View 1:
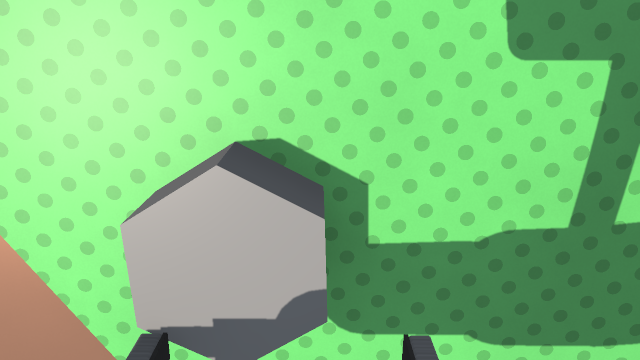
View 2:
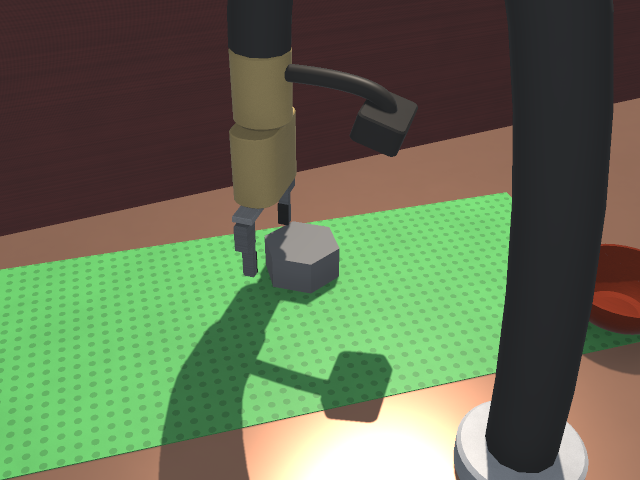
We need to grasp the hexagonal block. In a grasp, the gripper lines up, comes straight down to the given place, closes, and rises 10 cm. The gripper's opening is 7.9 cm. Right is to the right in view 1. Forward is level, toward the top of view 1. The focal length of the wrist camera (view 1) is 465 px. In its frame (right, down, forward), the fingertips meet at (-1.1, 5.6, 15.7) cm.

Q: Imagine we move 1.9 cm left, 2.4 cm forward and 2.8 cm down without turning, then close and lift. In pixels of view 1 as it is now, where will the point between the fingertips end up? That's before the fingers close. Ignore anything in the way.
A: (238, 245)

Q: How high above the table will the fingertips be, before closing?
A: 0.7 cm

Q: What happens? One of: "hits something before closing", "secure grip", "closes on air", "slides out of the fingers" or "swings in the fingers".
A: secure grip
